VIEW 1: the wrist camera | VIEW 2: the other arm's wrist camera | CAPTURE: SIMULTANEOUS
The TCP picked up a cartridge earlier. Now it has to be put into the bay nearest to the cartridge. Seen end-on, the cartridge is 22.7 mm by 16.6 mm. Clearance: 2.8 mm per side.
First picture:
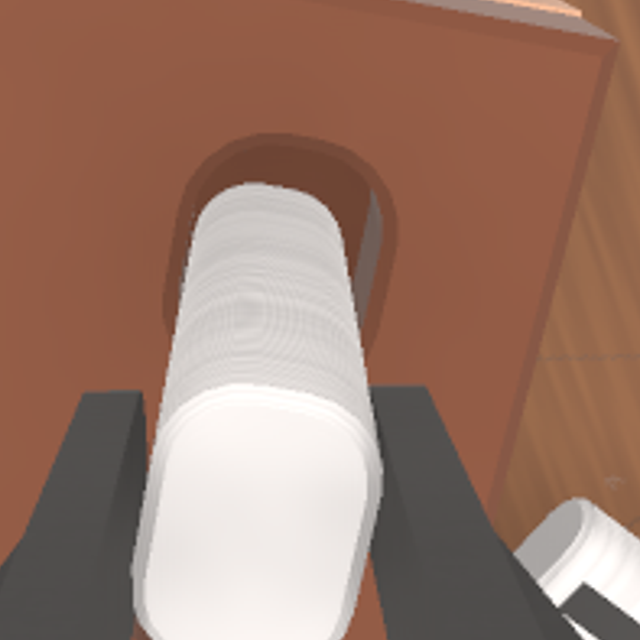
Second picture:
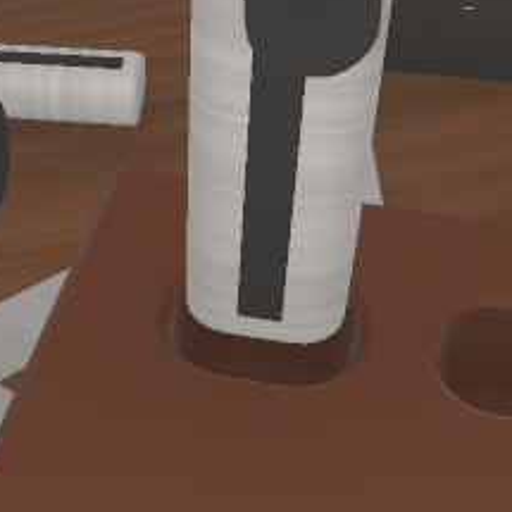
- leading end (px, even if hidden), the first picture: (259, 282)
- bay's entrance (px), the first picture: (279, 270)
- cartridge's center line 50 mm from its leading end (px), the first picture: (256, 445)
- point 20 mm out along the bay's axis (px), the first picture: (280, 320)
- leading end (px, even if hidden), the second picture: (266, 301)
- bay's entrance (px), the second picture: (265, 318)
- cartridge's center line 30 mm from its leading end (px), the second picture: (281, 134)
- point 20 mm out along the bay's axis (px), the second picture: (273, 218)
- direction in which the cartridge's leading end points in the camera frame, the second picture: [-0.05, 0.83, 0.56]
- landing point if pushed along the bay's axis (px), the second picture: (264, 329)
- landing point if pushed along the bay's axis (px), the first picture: (260, 269)

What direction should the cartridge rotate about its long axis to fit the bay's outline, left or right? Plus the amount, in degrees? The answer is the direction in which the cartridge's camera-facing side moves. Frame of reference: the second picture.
0°

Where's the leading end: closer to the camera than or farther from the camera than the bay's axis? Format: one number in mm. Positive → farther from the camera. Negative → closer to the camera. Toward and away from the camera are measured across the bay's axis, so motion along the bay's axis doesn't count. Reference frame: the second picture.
-2

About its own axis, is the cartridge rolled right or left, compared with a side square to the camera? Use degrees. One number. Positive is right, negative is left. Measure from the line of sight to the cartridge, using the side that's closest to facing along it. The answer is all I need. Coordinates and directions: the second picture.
-6

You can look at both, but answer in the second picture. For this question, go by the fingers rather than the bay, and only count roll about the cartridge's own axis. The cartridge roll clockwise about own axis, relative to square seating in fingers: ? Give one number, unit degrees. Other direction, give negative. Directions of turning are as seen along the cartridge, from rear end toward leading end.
+12
